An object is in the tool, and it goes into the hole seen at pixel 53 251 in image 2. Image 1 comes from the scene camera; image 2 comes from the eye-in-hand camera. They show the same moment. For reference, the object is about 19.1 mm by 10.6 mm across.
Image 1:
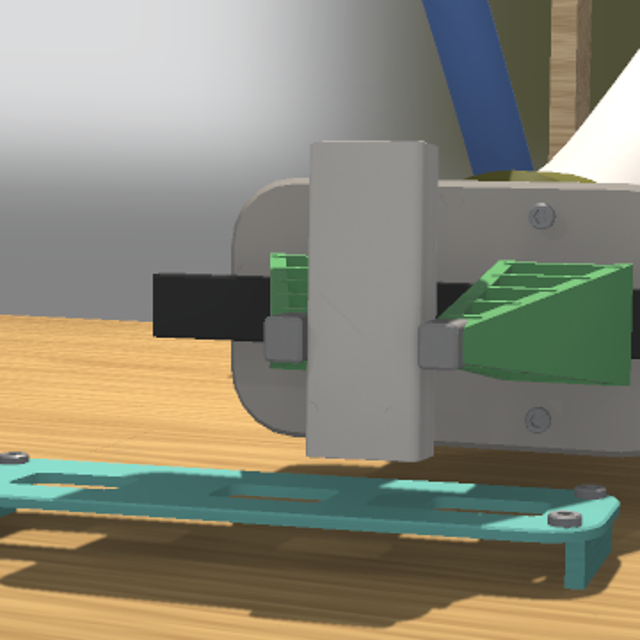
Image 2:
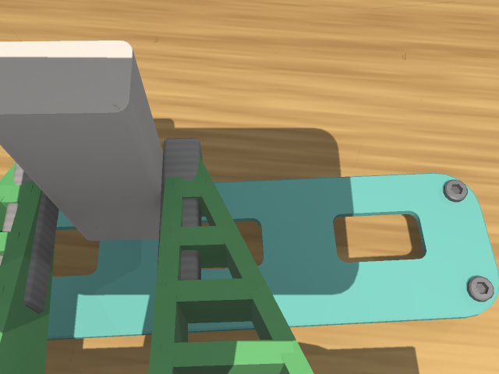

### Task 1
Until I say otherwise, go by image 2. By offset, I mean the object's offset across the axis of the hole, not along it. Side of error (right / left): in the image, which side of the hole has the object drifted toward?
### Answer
Right

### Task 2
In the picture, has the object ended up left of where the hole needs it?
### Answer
No

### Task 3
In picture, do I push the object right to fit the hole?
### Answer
No

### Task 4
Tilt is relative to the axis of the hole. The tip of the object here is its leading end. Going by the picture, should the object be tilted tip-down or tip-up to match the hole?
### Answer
tip-down

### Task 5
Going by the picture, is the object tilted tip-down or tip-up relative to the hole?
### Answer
tip-up

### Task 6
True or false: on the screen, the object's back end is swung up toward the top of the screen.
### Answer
False

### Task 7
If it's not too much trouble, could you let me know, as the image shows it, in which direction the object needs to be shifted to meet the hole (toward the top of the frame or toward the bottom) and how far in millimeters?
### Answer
Toward the bottom of the frame, 5.3 mm

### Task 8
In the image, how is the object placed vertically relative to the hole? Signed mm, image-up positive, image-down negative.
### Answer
+5.3 mm

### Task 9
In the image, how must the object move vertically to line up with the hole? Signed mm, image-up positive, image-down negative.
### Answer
-5.3 mm
